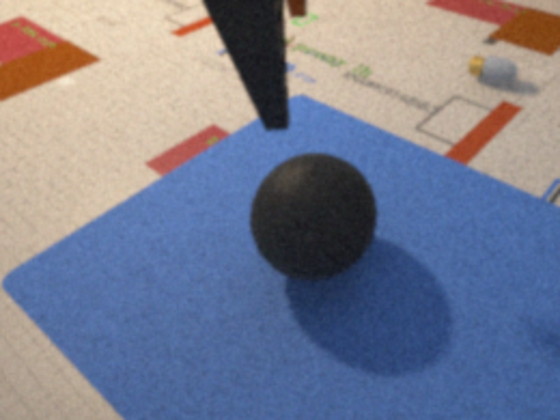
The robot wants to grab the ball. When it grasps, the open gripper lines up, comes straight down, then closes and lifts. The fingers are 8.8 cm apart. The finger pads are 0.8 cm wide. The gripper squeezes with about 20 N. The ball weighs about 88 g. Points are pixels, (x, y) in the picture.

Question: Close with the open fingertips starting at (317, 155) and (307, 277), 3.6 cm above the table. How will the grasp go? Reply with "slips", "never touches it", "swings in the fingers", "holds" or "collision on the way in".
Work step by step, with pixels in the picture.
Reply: Way in: clear.
The fingers overlap it by 3.0 cm from their tips.
Width at the pads: 6.4 cm
Once gripped, the pads press on it about 10° from head-on.
Weight: about 88 g
Center of mass: (314, 215), 0.1 cm horizontally from the middle of where it's gripped
The pads can hold that.
Answer: holds
